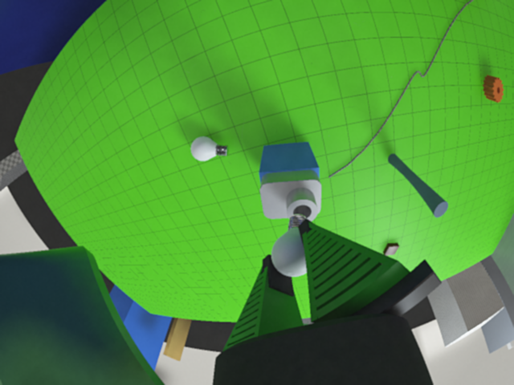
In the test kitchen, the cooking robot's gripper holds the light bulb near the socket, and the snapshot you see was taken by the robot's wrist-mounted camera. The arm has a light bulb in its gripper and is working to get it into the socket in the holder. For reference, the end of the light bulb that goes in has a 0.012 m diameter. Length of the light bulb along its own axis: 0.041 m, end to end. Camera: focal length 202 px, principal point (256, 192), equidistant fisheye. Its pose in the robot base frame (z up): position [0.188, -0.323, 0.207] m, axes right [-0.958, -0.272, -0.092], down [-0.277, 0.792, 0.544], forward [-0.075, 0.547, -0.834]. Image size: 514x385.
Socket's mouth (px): (302, 212)
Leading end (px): (298, 219)
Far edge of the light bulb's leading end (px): (299, 225)
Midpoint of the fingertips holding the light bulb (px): (293, 247)
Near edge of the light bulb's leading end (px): (297, 213)
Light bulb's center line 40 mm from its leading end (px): (291, 273)
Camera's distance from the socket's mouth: 14.4 cm
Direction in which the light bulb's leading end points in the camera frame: [0.22, -0.65, 0.72]
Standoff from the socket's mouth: 8 mm
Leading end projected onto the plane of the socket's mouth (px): (297, 211)
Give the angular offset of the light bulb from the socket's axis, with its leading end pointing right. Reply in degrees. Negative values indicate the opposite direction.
9
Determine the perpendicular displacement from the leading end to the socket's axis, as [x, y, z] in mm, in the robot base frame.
[-3.6, -0.7, 0.0]
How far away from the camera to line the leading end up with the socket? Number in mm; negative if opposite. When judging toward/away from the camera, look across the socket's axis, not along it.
1
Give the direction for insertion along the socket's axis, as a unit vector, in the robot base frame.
[0.00, 0.00, -1.00]
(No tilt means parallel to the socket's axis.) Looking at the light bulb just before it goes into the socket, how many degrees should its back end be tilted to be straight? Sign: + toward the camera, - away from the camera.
+7°
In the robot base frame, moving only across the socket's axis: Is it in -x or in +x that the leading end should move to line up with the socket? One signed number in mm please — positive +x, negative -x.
-4
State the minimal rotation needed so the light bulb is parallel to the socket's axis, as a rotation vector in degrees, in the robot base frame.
[10, -5, 0]
